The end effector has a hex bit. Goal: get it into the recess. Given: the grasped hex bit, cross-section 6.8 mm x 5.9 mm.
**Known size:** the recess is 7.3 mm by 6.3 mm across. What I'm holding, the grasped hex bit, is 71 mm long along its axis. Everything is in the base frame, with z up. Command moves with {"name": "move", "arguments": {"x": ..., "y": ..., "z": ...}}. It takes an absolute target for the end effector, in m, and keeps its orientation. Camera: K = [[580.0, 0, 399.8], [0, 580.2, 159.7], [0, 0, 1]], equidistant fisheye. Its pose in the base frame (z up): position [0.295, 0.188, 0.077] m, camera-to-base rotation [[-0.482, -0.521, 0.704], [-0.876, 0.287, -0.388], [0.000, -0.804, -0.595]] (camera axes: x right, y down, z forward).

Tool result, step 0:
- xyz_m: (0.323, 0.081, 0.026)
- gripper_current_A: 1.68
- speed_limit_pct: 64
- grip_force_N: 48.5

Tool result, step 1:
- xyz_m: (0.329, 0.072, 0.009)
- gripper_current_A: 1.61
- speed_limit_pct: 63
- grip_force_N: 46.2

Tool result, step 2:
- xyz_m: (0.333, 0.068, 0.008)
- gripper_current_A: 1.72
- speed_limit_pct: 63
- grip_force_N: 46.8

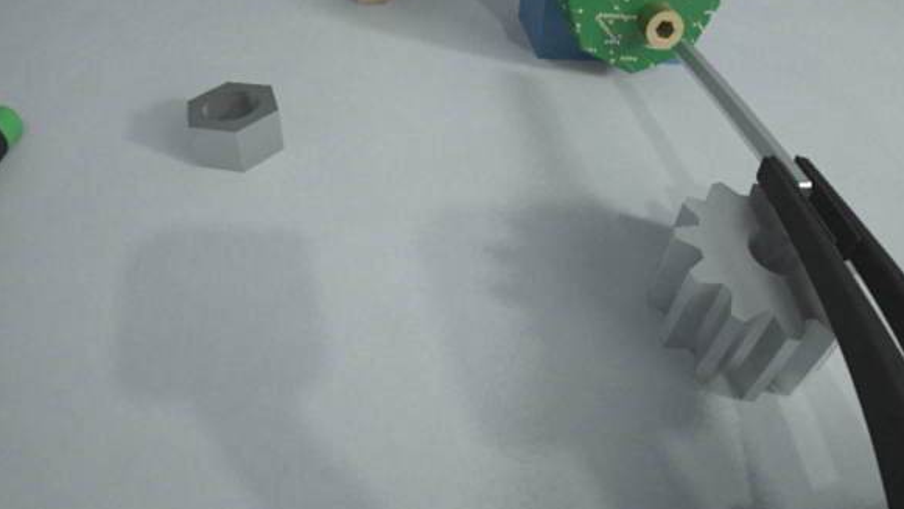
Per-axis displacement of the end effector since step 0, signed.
(0.010, -0.013, -0.018)
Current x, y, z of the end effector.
(0.333, 0.068, 0.008)
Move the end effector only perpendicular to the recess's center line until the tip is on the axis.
{"name": "move", "arguments": {"x": 0.333, "y": 0.068, "z": 0.008}}
